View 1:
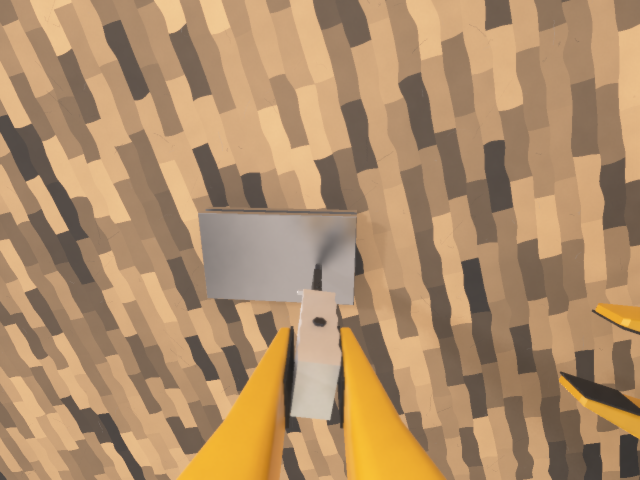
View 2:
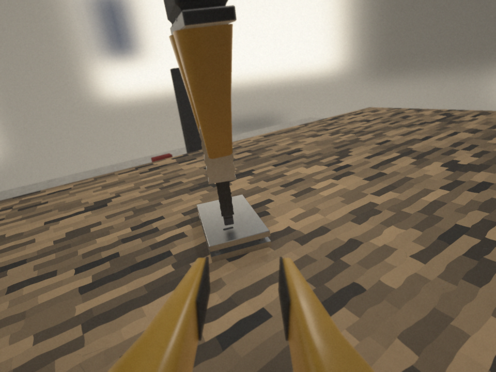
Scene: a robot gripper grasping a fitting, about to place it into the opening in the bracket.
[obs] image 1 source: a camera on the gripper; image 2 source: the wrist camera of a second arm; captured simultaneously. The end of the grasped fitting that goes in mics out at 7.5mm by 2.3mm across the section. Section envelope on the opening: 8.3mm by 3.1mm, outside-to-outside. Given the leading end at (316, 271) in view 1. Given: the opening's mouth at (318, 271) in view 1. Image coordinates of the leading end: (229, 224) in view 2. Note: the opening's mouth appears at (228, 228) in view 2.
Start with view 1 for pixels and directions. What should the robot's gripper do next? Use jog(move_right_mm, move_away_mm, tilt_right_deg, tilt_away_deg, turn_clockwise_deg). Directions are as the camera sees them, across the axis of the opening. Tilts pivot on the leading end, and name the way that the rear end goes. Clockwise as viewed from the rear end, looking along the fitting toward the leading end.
jog(1.0, 1.2, -6, 1, -8)
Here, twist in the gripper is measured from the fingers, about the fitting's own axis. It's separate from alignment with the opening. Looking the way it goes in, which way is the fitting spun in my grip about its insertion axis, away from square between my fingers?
Clockwise
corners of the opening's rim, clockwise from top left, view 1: (315, 263), (321, 263), (321, 278), (315, 278)
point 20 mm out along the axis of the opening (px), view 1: (314, 288)
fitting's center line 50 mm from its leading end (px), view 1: (315, 328)
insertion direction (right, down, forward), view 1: [0.10, -0.30, 0.95]
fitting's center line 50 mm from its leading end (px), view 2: (220, 166)
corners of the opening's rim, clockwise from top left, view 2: (222, 228), (232, 226), (233, 228), (223, 230)
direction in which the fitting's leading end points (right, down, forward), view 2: [0.10, 0.88, 0.46]
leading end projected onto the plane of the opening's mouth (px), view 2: (229, 227)
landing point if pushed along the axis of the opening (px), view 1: (317, 268)
